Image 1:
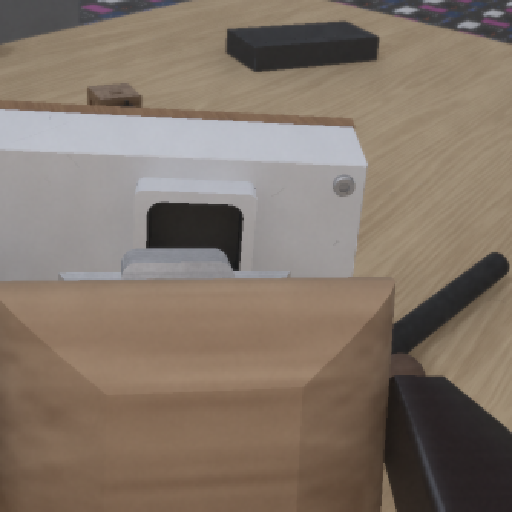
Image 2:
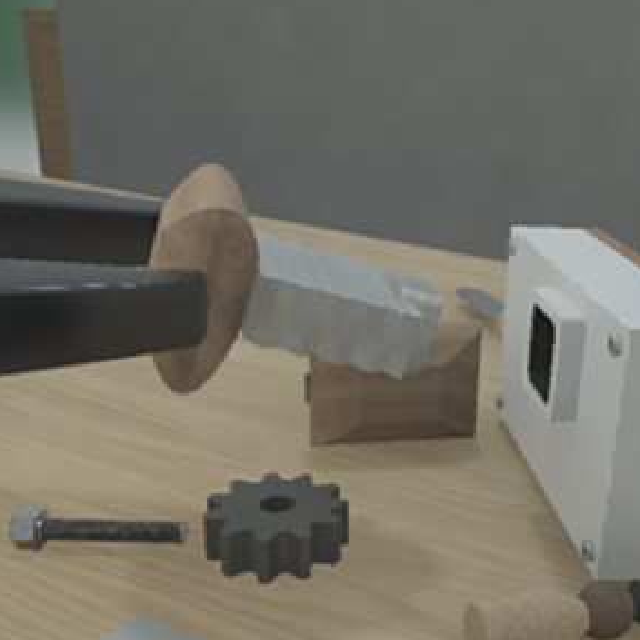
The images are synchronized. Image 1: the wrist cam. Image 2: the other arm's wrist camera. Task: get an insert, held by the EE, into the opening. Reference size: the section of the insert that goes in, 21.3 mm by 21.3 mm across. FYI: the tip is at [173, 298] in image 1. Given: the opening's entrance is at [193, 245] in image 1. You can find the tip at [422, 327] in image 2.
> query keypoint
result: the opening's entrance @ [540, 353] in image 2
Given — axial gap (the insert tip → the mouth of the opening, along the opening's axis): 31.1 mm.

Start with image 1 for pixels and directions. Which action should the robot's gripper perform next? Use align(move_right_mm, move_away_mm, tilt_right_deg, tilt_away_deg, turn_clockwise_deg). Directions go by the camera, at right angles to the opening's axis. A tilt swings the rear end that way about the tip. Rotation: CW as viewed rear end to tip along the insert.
align(3.7, 5.9, -5, 16, 0)

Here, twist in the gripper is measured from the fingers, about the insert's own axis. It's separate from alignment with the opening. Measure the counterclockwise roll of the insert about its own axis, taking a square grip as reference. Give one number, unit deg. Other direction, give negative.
1

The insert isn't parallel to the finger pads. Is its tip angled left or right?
Left
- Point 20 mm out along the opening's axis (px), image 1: [191, 292]
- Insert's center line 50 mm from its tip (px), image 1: [194, 406]
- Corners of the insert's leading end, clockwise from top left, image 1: [124, 249], [225, 249], [221, 344], [121, 347]
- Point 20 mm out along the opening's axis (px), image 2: [466, 353]
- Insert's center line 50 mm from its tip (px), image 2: [223, 275]
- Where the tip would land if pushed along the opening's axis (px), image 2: [538, 327]
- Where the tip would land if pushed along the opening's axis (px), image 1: [179, 223]

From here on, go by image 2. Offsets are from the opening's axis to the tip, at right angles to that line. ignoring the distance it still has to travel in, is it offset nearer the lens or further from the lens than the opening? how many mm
further from the lens, 1.5 mm

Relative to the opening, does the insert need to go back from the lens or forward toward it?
Forward toward the lens, 1.5 mm.
